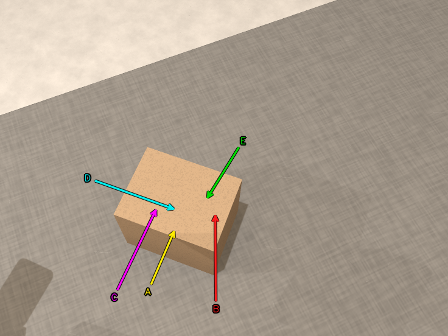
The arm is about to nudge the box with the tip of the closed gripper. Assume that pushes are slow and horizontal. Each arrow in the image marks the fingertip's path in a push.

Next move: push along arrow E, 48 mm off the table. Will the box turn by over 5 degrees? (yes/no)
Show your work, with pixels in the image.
The push goes from (238, 147) to (207, 197).
In the image, it goes mostly down.
The center of mass is at (181, 212). Projected to the push's height, it's at (180, 204).
The push's line passes right of the center of mass.
Pushing down, right of the center of mass, turns it clockwise.
Answer: yes
